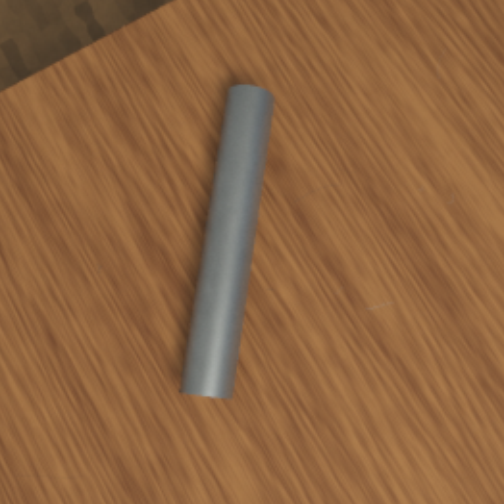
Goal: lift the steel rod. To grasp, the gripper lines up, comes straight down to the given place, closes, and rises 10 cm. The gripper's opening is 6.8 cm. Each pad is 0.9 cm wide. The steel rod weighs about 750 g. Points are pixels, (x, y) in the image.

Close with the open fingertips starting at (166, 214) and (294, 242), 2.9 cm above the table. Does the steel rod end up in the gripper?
No.
